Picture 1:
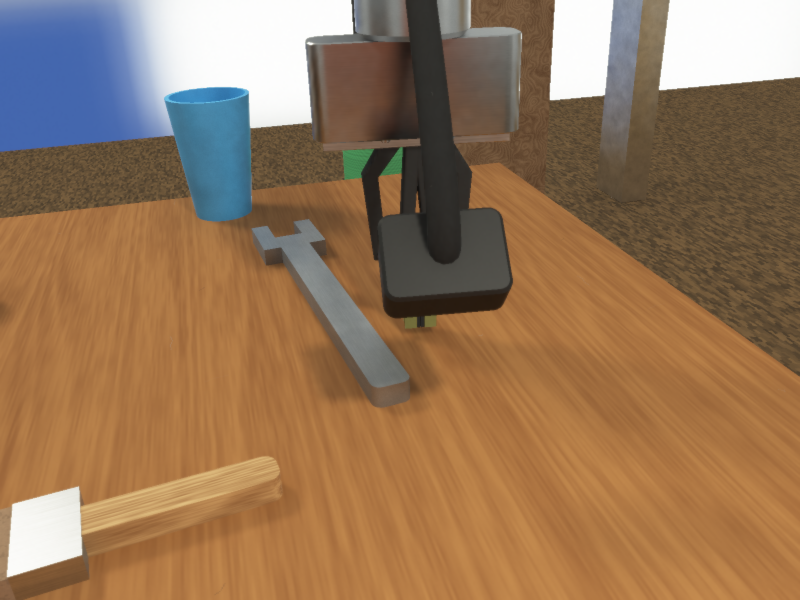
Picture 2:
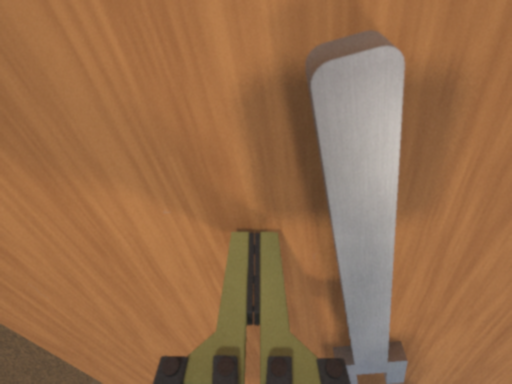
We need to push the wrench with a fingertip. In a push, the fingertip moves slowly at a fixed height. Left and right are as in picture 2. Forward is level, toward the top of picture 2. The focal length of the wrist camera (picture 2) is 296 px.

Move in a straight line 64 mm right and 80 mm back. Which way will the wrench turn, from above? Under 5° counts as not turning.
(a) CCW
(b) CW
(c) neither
c
